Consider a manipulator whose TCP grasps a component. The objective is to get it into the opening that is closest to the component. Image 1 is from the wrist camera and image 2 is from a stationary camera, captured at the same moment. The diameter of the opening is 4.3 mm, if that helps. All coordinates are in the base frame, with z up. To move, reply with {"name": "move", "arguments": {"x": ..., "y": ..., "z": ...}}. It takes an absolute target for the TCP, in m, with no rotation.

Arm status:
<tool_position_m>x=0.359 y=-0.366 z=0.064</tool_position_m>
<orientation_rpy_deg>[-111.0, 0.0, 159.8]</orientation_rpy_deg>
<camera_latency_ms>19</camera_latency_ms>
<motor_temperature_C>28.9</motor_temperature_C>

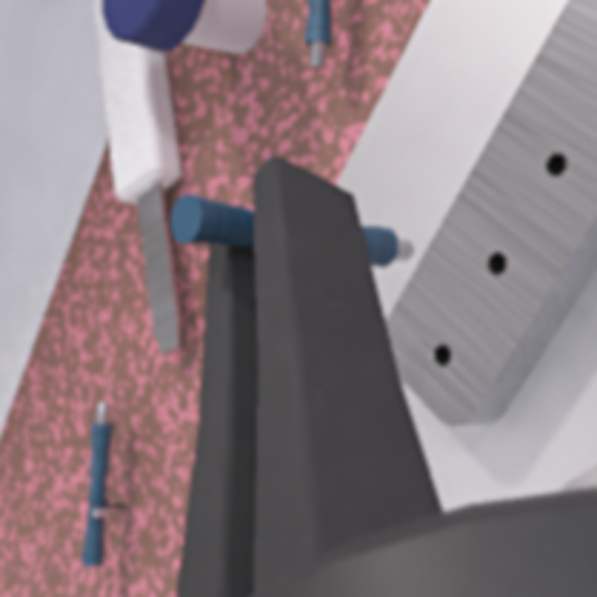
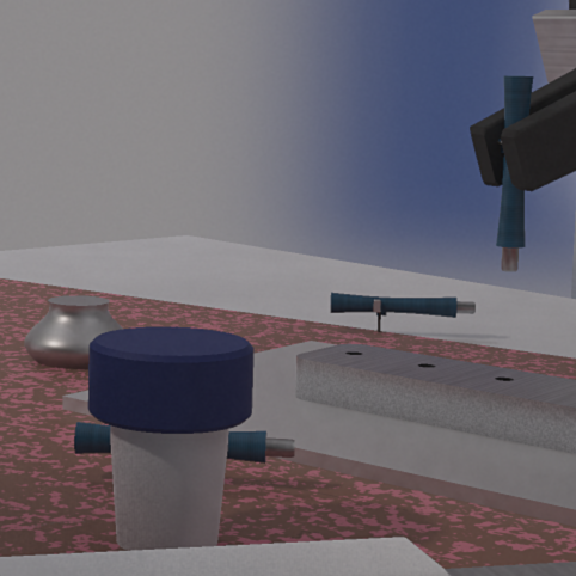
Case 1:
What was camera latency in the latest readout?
19 ms
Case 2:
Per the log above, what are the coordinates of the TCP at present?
x=0.359 y=-0.366 z=0.064
